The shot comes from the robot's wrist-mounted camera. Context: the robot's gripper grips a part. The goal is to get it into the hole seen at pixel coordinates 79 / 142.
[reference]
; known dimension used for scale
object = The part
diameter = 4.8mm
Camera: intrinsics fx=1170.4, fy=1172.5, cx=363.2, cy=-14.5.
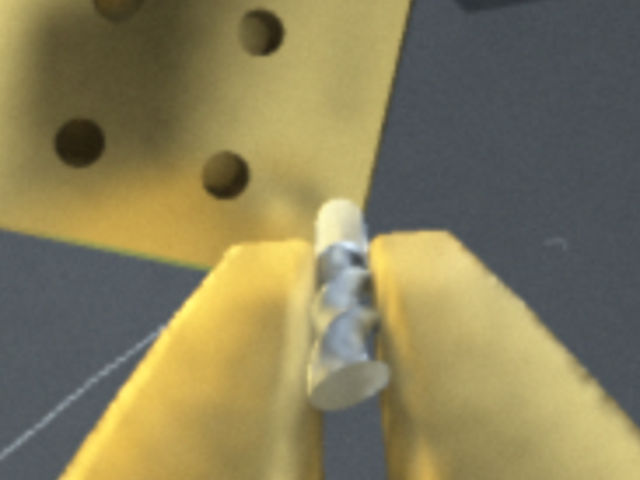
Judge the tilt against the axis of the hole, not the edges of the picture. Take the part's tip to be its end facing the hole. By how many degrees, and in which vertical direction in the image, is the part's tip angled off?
2.2° up

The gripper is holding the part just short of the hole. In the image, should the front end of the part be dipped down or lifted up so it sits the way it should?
down

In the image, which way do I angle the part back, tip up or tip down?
Tip down

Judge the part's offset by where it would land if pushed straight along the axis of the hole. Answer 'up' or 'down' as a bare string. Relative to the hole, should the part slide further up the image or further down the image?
up

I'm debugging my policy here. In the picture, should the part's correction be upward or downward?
Upward

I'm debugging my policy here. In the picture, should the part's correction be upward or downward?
Upward

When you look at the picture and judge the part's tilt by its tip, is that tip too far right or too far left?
The tip is too far right.

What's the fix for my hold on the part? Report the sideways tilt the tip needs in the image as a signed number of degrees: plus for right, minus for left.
-10.2°

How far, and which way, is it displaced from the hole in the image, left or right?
27 mm right
